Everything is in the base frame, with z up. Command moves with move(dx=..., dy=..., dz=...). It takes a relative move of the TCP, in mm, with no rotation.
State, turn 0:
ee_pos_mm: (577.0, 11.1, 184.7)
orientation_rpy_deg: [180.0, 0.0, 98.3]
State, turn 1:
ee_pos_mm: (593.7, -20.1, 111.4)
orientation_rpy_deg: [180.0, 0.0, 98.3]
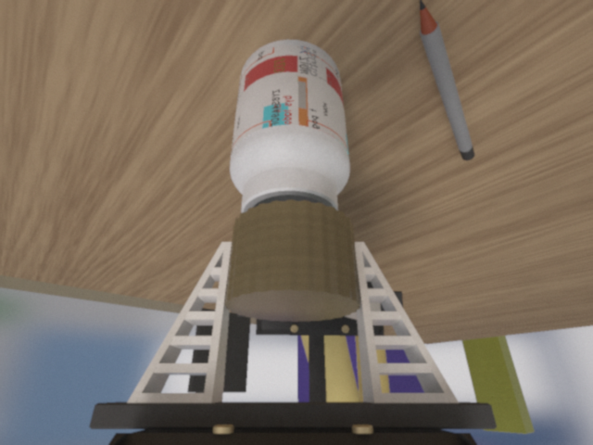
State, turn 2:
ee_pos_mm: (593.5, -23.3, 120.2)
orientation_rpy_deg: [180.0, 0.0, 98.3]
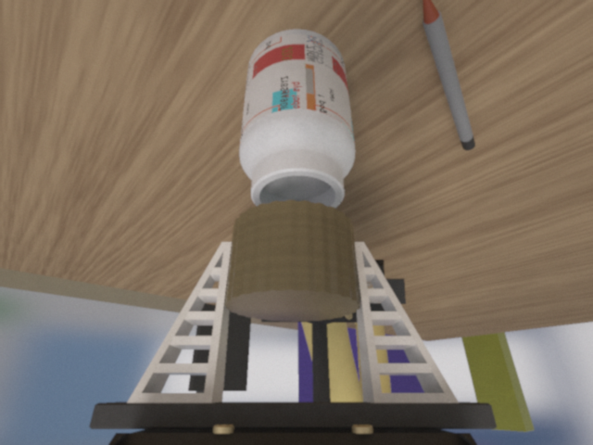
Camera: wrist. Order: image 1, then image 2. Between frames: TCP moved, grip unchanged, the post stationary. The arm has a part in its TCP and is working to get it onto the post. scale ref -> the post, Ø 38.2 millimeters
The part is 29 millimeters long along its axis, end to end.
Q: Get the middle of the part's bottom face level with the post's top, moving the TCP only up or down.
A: move(dx=0.0, dy=0.0, dz=-16.1)
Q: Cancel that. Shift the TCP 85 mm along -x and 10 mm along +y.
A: move(dx=-85.0, dy=10.0, dz=0.0)
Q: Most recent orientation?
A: [180.0, 0.0, 98.3]
